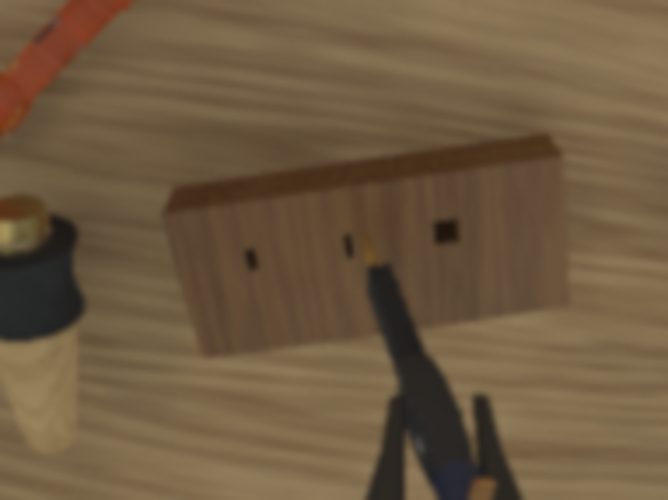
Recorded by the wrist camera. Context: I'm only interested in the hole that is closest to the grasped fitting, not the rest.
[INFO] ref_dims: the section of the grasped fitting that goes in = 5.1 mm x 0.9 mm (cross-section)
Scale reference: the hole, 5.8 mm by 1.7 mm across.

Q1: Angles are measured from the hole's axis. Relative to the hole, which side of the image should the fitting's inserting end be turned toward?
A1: Right
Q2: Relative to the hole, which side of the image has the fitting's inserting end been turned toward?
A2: Left
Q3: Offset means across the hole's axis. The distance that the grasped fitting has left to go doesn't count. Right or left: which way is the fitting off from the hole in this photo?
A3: It's off to the right.
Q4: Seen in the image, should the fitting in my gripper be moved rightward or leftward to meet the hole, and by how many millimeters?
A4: Leftward, 3 mm
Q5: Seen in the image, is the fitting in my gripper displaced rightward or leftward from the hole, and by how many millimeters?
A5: Rightward, 3 mm
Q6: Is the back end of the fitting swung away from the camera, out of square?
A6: Yes
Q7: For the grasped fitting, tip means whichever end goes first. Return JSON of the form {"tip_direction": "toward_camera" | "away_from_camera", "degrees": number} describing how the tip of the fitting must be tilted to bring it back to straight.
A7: {"tip_direction": "away_from_camera", "degrees": 7}
